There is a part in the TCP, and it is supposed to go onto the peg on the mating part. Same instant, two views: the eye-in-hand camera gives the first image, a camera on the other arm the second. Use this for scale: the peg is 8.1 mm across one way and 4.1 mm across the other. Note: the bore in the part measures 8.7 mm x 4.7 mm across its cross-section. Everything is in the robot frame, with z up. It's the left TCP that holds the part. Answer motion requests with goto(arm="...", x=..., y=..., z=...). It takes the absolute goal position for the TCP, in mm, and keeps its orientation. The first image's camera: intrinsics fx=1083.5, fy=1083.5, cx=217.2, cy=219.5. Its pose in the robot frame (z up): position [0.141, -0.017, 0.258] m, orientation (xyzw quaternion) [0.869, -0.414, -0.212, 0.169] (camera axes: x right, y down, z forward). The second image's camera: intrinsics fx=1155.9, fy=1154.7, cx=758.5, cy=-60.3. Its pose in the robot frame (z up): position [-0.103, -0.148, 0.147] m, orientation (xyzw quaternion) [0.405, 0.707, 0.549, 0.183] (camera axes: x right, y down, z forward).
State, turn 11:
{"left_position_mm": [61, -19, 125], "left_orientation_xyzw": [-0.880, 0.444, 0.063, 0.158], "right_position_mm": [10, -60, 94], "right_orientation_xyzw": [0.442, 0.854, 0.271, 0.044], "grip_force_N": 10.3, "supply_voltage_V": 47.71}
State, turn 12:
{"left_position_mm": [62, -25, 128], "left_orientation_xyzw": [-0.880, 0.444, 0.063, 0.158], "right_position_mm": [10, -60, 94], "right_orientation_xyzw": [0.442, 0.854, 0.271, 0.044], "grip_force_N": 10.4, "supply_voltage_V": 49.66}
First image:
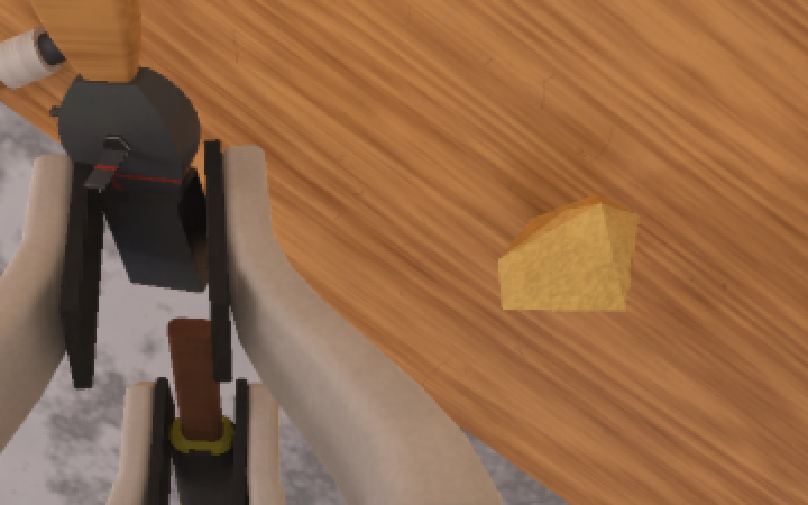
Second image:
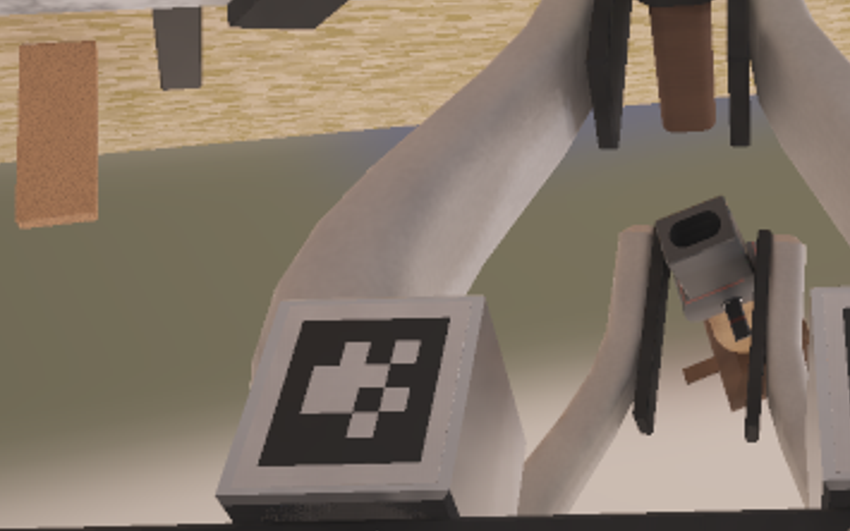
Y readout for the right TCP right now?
-60

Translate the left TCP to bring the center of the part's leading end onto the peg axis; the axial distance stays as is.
goto(arm="left", x=63, y=-23, z=122)

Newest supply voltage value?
49.66 V
